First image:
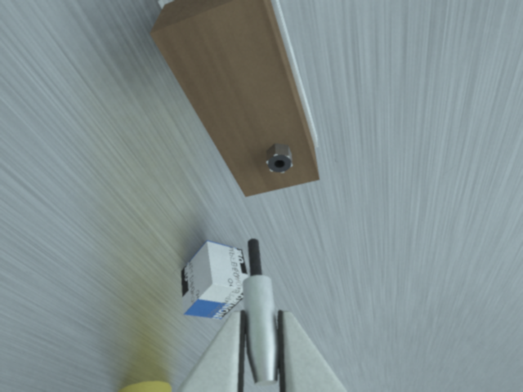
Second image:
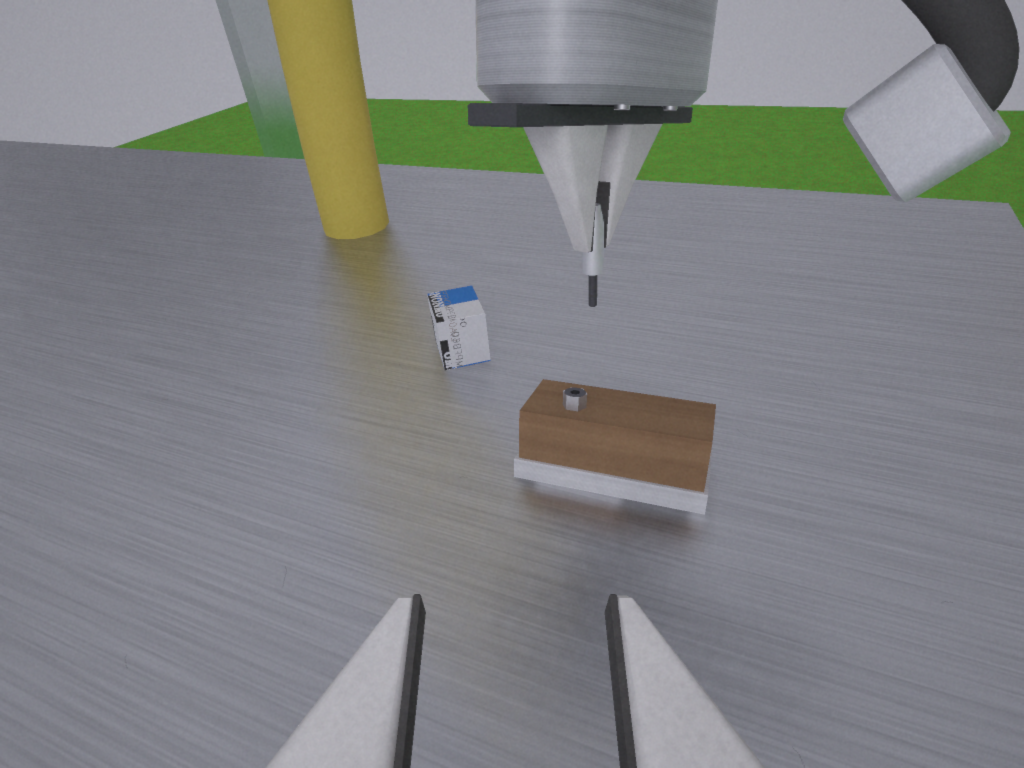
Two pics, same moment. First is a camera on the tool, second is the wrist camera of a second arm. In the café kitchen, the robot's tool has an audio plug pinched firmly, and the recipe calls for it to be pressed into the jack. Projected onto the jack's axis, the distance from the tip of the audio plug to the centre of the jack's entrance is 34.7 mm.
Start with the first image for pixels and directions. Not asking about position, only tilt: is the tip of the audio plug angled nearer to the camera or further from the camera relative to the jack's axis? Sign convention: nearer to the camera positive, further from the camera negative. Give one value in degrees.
0.7
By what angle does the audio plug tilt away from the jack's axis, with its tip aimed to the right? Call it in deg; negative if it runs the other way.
-5.4
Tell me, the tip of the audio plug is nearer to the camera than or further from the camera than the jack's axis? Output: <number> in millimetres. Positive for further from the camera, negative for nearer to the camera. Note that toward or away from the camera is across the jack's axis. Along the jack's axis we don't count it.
-0.4
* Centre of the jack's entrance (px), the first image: [279, 163]
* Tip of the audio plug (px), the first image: [252, 240]
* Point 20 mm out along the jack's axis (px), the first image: [281, 204]
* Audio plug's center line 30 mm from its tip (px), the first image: [262, 340]
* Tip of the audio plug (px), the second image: [592, 305]
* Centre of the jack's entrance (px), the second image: [575, 392]
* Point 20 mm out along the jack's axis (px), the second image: [577, 346]
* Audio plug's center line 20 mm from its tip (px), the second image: [592, 256]
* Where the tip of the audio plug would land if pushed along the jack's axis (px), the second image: [587, 385]
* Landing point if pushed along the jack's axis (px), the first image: [254, 163]
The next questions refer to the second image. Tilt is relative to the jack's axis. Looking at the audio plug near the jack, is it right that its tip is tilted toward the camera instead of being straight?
No
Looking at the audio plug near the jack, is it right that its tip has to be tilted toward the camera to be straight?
Yes
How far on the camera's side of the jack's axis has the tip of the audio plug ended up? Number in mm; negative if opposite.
-8.0
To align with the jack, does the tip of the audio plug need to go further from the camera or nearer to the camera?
Nearer
